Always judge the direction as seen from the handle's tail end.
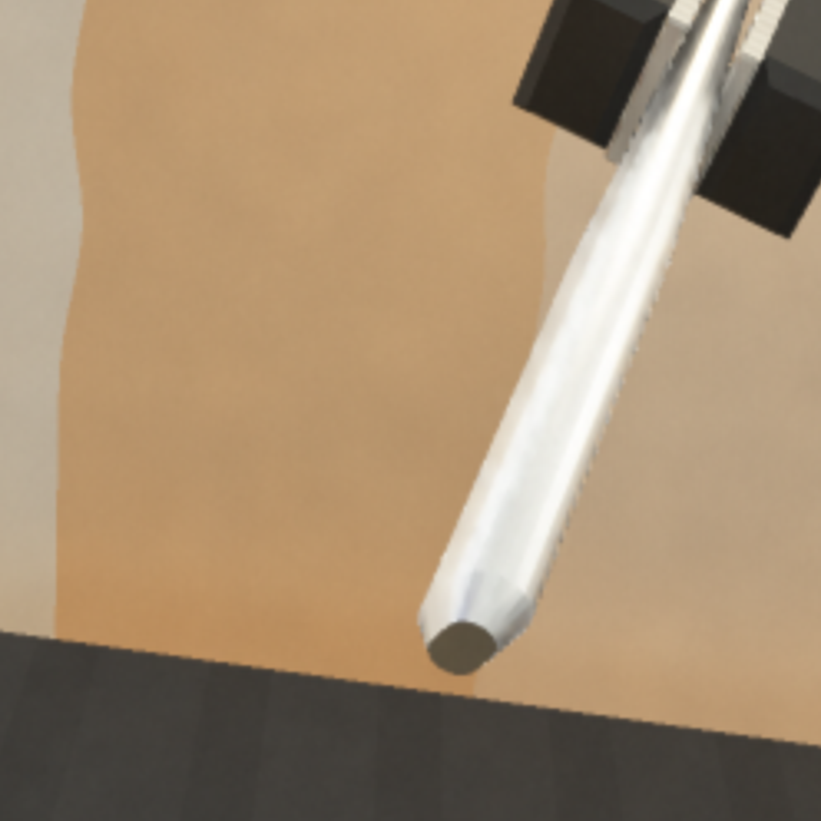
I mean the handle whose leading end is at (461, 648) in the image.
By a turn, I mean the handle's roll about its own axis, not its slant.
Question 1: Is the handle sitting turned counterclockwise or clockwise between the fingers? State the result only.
Counterclockwise
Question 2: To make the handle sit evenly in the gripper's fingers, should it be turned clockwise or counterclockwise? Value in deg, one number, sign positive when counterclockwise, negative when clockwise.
-16
